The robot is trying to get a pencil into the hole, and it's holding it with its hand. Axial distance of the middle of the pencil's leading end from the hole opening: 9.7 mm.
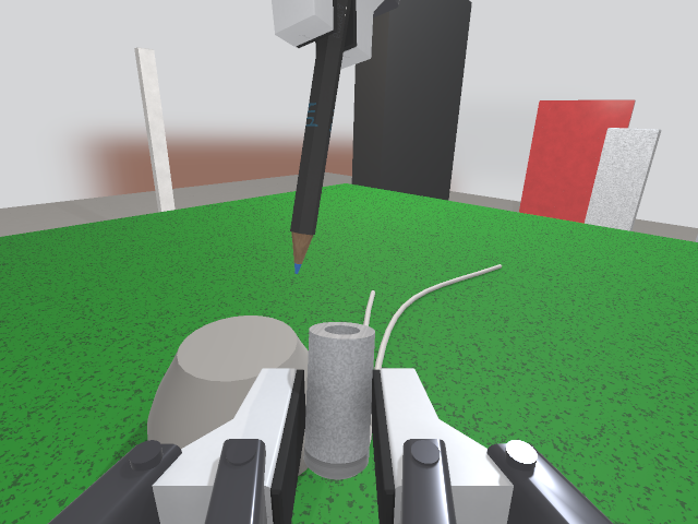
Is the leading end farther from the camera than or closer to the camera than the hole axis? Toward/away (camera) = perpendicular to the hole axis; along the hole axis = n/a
Farther

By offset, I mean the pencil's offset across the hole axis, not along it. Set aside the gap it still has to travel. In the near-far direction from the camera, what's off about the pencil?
It's too far from the camera.

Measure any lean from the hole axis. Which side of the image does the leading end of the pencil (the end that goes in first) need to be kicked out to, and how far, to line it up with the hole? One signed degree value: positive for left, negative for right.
-6°

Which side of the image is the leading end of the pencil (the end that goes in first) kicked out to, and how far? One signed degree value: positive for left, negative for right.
6°

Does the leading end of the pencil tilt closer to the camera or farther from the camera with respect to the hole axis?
Farther

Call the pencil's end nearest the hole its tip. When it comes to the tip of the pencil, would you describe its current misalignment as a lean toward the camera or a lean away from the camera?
Away
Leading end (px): (296, 273)
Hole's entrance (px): (342, 329)
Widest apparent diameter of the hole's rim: 36 px
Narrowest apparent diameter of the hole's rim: 9 px
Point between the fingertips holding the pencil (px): (326, 47)
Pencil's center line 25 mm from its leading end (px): (308, 191)
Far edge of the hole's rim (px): (341, 325)
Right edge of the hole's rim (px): (360, 330)
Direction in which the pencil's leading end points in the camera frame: [-0.16, 0.98, 0.11]
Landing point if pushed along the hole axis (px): (295, 305)
